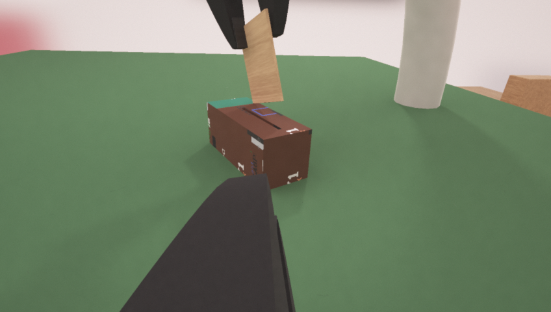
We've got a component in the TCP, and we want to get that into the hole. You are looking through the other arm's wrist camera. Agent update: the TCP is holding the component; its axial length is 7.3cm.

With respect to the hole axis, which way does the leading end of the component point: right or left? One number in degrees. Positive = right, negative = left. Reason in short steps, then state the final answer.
Leading end at [266, 102]
50 mm back along its center line: [256, 47]
If it were straight, that would be at [268, 46]
The difference has a component of 11.6 px left
At about 1.12 px/mm, that's 11.6 / 1.12 = 10.4 mm
Its top leans asin(10.4 / 50) = 12° that way, so its leading end points right
So: 12
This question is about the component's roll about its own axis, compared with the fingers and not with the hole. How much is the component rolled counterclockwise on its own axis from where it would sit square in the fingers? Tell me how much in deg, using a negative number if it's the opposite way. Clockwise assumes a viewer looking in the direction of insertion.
-20
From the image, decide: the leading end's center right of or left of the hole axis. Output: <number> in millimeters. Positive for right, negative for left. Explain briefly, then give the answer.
Leading end at [266, 102], hole at [259, 117]
Gap along the axis ≈ 9.6 mm
Pushed straight in, it lands at [266, 112]
Its miss has a component of 6.5 px right
Scale that way ≈ 1.07 px/mm
Offset = 6.5 / 1.07 = 6.1 mm
So: 6.1
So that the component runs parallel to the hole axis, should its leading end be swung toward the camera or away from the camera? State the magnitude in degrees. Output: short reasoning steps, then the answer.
If it were straight, the component would be seen about 75° from end-on
It's seen about 87° from end-on
Its top leans 87 - 75 = 12° away from the camera, so its leading end points toward the camera
So: 12° away
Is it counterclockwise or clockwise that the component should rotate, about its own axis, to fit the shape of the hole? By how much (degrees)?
6° counterclockwise
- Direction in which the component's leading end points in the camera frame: [0.18, 0.96, 0.23]
